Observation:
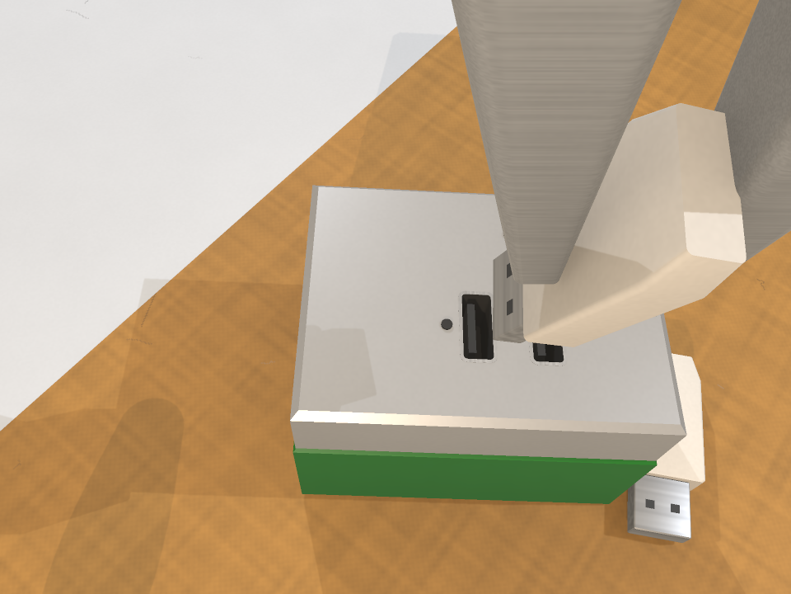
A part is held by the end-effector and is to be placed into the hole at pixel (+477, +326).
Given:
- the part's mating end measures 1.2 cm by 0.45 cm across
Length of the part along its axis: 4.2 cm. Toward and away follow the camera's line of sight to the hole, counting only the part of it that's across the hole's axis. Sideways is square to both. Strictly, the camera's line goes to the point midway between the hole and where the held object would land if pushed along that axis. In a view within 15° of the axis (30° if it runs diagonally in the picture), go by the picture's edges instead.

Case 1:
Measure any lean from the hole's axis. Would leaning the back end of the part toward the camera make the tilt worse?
Yes
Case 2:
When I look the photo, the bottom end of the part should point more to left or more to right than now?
right
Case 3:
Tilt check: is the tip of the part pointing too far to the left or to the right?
left
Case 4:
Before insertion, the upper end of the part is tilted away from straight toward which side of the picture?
Right
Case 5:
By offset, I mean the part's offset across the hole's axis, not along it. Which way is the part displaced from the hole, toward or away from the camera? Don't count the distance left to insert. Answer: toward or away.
toward
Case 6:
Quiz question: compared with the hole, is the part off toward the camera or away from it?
Toward it
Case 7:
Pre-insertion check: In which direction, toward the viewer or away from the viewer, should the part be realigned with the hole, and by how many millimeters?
Away from the viewer, 7.0 mm
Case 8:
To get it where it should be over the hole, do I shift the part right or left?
left
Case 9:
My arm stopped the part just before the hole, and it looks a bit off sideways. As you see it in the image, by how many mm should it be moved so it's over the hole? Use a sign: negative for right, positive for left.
+3.0 mm
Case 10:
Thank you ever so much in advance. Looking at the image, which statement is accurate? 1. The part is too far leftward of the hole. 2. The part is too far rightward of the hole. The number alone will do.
2
